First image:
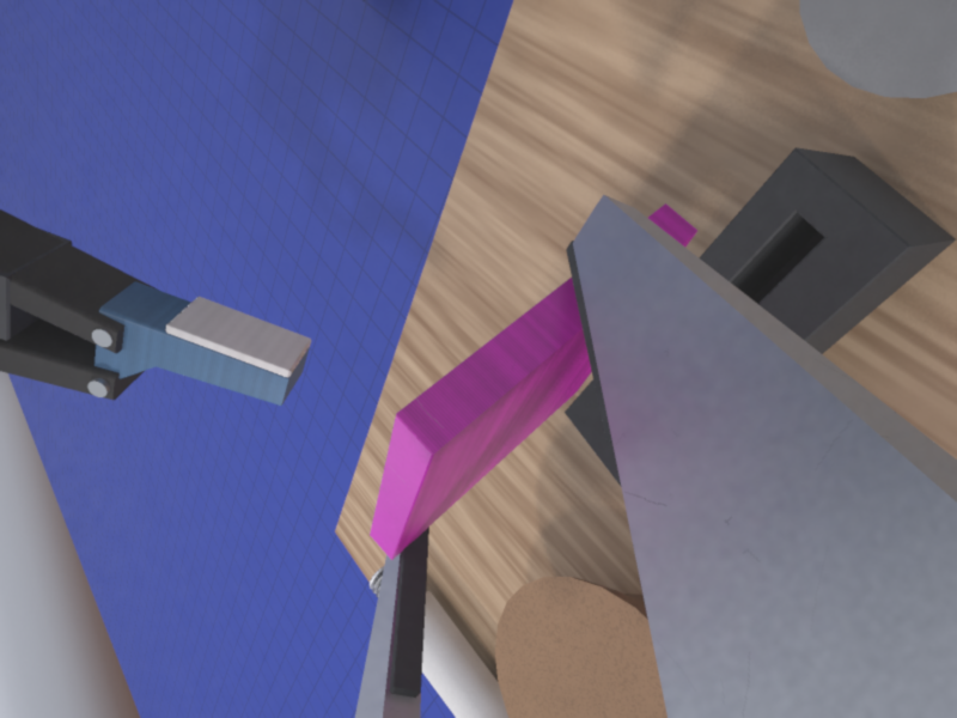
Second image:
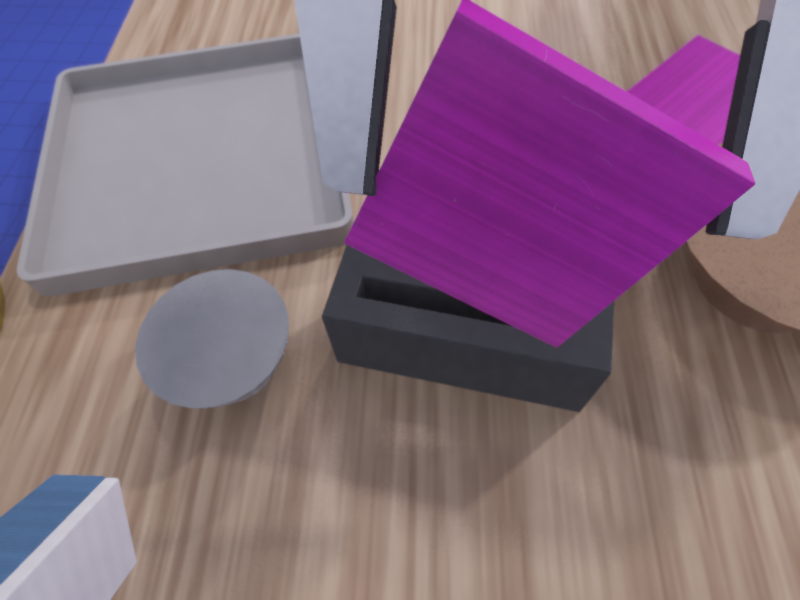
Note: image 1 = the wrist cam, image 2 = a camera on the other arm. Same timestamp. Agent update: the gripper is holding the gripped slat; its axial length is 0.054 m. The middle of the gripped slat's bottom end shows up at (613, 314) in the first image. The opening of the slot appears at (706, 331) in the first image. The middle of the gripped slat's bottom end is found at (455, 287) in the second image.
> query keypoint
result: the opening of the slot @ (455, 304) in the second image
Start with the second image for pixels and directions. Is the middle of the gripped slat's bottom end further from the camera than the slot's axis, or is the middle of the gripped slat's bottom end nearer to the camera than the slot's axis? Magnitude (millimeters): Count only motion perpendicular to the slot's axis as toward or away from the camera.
Nearer, 8.7 mm
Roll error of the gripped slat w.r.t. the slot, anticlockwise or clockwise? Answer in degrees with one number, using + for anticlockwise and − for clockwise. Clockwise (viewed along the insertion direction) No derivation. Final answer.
-3
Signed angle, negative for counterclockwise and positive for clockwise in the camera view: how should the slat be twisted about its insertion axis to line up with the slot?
-3°
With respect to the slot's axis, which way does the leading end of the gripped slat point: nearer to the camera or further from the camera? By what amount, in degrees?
Nearer, 11°
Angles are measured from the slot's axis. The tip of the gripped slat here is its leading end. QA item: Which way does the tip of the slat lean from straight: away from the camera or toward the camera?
The tip leans 11° toward the camera.
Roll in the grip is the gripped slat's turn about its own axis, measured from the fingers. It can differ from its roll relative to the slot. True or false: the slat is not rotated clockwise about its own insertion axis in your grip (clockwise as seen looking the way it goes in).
False
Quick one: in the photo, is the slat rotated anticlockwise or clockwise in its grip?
It's rotated clockwise in its grip.
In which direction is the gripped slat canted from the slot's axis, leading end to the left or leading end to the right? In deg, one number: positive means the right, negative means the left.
-24
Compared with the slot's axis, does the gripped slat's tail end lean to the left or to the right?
Right
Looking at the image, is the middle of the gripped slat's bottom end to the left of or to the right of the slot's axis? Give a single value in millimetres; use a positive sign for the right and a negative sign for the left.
-0.3
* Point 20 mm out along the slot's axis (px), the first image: (653, 345)
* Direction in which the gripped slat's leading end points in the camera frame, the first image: [0.70, -0.55, 0.46]
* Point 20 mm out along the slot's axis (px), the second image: (459, 264)
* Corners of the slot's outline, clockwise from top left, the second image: (362, 276), (558, 312), (556, 333), (355, 296)
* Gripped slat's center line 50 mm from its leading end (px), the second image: (596, 112)
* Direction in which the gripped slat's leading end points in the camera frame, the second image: [-0.39, 0.56, 0.73]
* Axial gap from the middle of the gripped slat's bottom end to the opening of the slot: 22.9 mm
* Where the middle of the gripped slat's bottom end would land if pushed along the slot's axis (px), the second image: (451, 331)
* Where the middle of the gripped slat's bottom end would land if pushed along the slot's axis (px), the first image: (676, 302)
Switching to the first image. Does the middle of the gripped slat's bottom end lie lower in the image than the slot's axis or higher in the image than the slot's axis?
Higher
